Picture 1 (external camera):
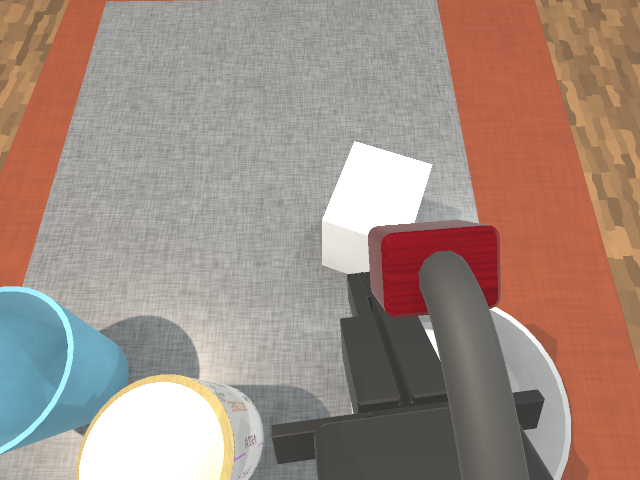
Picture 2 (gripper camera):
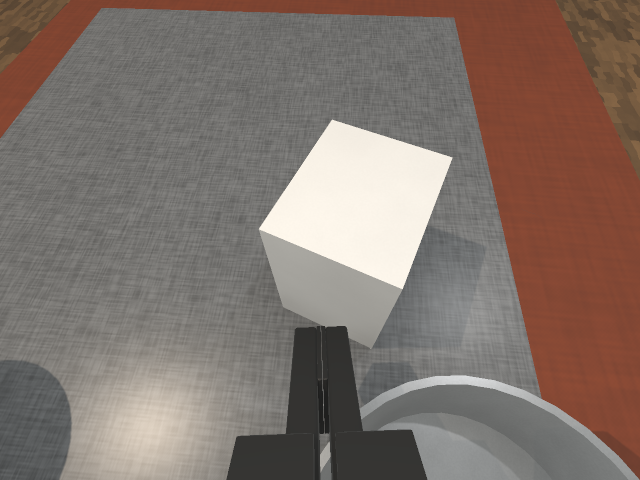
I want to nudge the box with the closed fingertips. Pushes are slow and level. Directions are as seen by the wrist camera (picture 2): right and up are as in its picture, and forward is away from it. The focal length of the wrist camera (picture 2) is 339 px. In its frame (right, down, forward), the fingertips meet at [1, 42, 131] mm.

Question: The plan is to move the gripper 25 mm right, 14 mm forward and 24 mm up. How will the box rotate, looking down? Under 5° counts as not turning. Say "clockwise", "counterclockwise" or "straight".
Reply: counterclockwise
